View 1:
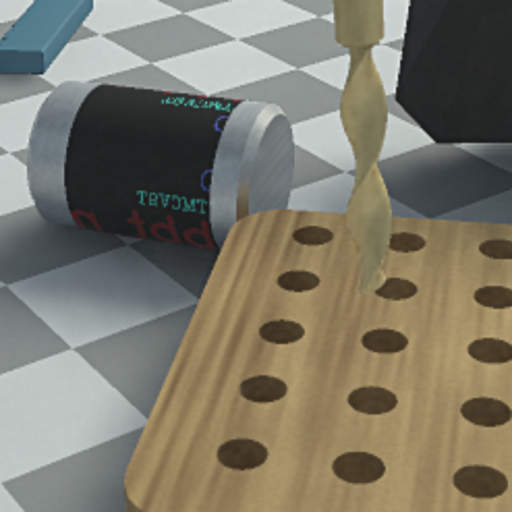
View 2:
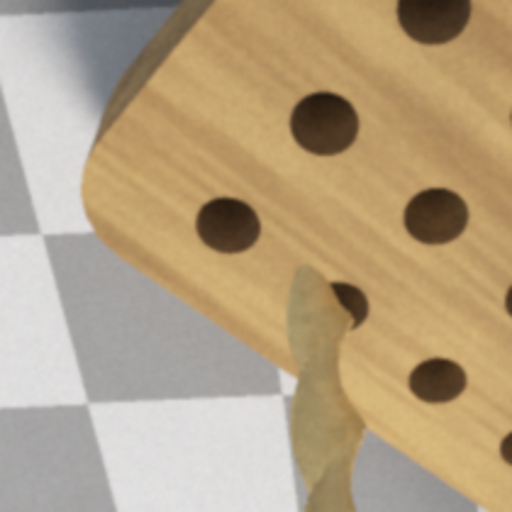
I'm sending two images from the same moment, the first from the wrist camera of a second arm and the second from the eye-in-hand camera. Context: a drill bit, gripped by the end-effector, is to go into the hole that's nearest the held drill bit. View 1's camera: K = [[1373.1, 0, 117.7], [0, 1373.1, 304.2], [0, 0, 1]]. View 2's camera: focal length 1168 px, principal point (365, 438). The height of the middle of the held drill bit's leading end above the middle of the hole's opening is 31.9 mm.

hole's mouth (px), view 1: (358, 467)
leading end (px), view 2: (316, 289)
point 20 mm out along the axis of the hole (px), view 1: (361, 358)
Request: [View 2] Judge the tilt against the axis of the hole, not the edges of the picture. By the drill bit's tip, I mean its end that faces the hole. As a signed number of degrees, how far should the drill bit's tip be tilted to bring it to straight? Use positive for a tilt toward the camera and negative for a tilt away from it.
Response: +2.3°
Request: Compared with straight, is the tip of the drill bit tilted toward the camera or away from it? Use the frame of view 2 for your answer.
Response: The tip is tilted 2.3° away from the camera.
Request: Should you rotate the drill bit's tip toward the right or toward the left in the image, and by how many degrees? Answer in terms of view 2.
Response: Toward the right, 4.2°
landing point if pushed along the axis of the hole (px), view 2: (324, 135)
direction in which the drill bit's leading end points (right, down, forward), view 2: [-0.08, -0.63, 0.77]
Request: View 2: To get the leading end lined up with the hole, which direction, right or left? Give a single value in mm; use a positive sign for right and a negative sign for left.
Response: -0.1
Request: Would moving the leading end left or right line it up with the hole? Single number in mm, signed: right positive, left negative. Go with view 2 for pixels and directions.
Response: -0.1
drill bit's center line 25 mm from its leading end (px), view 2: (330, 457)
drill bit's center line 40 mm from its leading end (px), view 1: (358, 7)
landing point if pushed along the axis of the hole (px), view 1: (365, 464)
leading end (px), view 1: (372, 284)
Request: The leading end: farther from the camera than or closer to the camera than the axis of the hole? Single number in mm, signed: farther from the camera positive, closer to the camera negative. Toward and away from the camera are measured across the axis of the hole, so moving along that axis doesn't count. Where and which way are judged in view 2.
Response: 1.3
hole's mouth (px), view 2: (324, 124)
